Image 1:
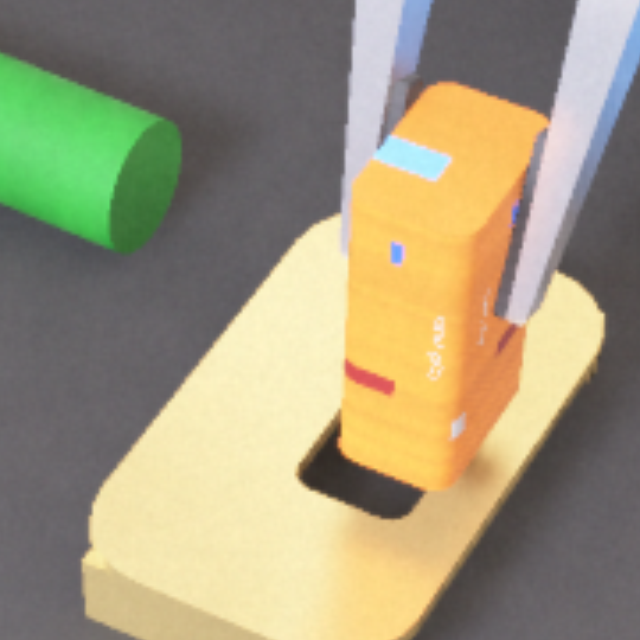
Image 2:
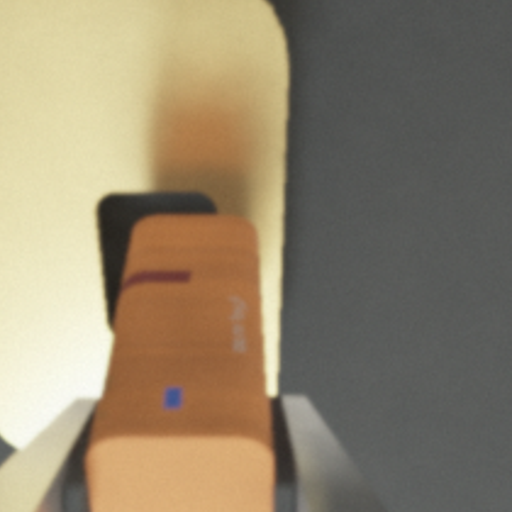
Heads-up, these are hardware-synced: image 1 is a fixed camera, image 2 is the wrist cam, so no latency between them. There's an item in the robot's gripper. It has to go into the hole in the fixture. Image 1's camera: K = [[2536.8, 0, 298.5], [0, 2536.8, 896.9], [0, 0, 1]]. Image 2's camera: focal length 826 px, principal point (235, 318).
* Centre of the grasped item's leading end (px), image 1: (430, 414)
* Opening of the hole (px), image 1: (387, 442)
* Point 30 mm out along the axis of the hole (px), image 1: (396, 301)
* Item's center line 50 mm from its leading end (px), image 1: (452, 158)
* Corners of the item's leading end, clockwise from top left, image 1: (416, 335), (527, 377), (445, 497), (331, 451)
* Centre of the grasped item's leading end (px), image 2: (197, 297)
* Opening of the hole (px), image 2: (159, 270)
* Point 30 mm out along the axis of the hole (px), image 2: (144, 377)
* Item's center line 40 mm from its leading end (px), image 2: (187, 471)
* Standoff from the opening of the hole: 9.4 mm
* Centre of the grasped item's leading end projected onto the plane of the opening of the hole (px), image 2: (199, 268)
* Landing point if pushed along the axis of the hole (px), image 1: (426, 456)
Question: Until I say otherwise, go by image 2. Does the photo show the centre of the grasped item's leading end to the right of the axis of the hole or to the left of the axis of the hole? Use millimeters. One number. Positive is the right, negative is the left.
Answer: 6.8
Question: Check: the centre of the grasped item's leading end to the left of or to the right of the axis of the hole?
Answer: Right
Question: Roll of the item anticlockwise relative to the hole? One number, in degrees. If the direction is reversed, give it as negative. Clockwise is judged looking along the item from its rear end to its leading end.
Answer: 0
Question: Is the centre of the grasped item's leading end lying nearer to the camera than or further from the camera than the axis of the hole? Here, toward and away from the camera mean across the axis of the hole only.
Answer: Nearer
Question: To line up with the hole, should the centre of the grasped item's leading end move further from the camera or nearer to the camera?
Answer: Further
